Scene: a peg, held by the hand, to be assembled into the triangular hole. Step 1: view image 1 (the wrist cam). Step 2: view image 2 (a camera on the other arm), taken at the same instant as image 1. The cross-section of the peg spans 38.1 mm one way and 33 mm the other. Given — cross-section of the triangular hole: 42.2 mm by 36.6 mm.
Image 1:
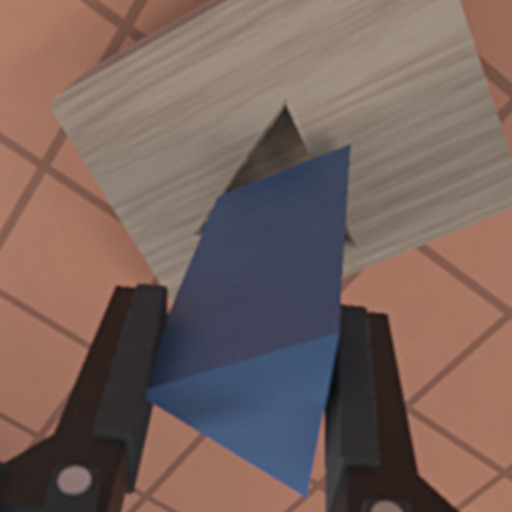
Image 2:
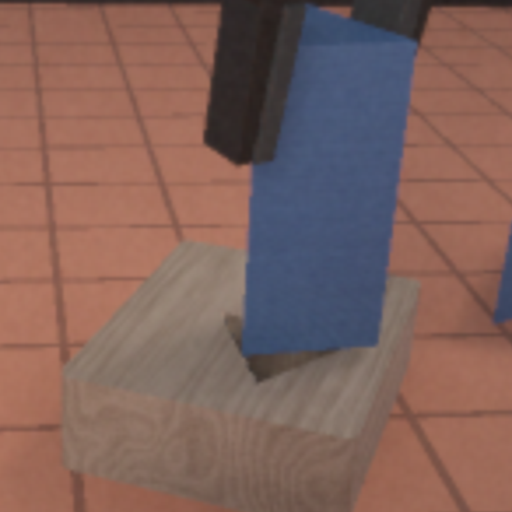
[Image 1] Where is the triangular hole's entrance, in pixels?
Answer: (278, 196)
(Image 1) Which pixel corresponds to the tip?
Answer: (298, 207)
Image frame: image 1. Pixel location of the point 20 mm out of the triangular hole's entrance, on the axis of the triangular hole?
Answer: (276, 226)
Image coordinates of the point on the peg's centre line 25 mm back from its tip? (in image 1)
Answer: (289, 250)
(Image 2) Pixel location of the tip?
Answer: (300, 329)
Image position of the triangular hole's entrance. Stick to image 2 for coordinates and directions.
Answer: (281, 341)
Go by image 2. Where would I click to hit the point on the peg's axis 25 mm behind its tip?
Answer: (307, 250)
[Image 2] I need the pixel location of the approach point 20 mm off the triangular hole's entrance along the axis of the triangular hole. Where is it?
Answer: (288, 276)
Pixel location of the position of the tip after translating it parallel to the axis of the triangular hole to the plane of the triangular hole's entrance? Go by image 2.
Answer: (299, 338)
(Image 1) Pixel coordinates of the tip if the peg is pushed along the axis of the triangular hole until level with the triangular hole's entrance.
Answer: (298, 203)
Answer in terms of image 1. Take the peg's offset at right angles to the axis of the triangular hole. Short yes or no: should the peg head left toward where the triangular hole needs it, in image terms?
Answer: Yes
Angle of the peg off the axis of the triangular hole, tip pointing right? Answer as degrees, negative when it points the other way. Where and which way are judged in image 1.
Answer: +5
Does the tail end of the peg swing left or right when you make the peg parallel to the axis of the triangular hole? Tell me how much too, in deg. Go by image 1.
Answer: 5° right
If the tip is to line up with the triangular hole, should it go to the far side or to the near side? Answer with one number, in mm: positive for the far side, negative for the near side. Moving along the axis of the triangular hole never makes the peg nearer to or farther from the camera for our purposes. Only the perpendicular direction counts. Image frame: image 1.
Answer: -1.9
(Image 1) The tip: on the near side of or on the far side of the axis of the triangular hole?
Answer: far side
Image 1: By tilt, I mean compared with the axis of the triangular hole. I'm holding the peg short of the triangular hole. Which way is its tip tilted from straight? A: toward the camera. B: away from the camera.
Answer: A
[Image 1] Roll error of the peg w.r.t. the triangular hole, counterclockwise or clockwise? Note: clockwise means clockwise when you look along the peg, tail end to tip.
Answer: clockwise
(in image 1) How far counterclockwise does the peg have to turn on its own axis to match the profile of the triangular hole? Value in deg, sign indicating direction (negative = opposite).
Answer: +32
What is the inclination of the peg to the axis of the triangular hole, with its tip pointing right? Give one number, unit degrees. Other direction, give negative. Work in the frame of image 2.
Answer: +1
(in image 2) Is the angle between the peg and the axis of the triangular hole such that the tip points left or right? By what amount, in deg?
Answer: 1° right
